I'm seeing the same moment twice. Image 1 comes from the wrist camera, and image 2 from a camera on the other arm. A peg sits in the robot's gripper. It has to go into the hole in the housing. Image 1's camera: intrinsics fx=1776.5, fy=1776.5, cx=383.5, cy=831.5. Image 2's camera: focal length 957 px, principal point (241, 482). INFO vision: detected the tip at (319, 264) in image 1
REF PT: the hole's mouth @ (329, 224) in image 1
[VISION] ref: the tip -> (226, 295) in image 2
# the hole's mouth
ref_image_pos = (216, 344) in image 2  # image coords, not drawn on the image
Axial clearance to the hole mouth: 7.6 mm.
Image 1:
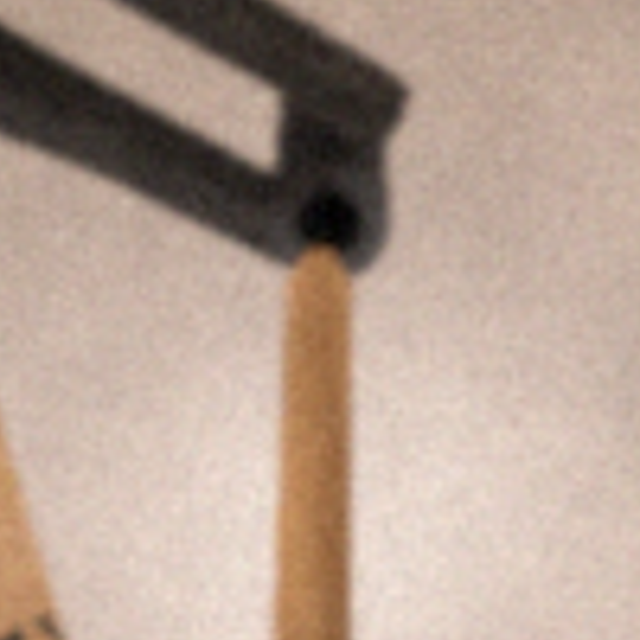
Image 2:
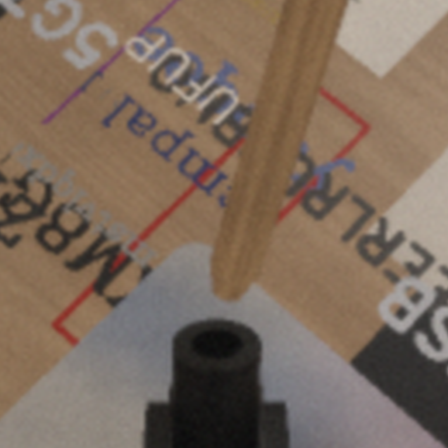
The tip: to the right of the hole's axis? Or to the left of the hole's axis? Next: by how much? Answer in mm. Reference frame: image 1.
1 mm left

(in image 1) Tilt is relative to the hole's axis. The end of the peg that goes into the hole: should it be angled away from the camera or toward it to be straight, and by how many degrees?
Away from the camera, 16.8°

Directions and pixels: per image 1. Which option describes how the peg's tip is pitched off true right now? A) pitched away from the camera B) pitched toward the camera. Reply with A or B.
B

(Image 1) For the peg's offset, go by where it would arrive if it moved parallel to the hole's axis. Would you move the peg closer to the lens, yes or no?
Yes

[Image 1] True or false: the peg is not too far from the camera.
False
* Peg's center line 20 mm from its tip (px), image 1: (316, 417)
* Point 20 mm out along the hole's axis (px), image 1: (328, 311)
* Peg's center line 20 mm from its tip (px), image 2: (275, 135)
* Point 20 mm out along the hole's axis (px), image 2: (217, 198)
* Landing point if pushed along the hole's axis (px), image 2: (225, 346)
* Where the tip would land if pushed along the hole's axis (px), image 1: (320, 233)
